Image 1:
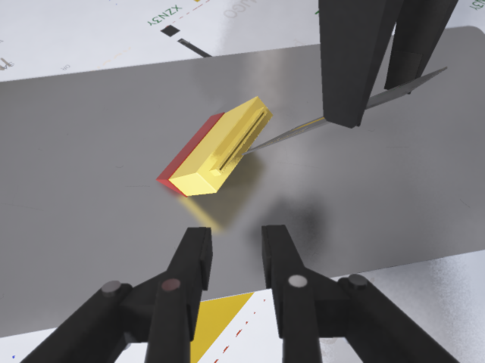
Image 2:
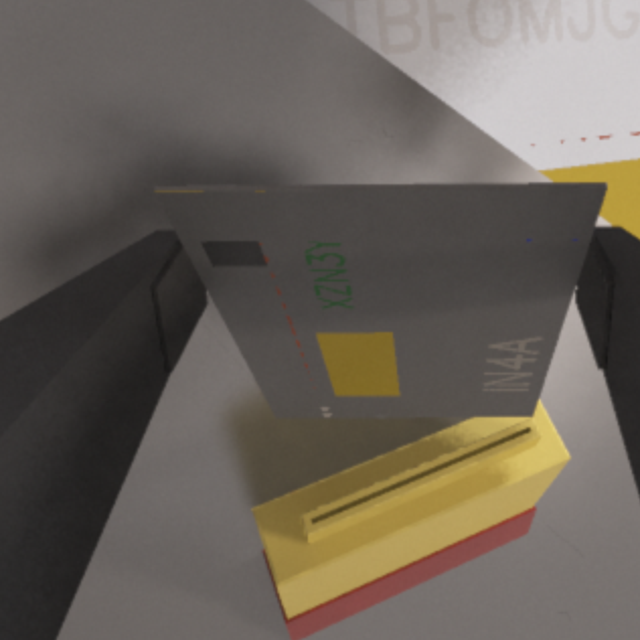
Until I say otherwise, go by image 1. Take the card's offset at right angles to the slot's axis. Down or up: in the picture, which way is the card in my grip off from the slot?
down
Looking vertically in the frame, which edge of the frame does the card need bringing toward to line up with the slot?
The top edge
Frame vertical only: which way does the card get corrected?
Toward the top
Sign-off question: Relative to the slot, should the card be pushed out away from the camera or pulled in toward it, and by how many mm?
In toward the camera, 6.8 mm
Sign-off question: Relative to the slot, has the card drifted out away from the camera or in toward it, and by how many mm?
Out away from the camera, 6.8 mm
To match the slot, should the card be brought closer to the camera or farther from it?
Closer
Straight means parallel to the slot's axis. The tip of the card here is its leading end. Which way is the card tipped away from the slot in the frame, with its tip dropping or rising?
dropping
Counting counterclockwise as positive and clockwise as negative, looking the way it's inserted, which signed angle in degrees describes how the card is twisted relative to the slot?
-24°
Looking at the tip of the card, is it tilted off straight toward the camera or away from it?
Toward
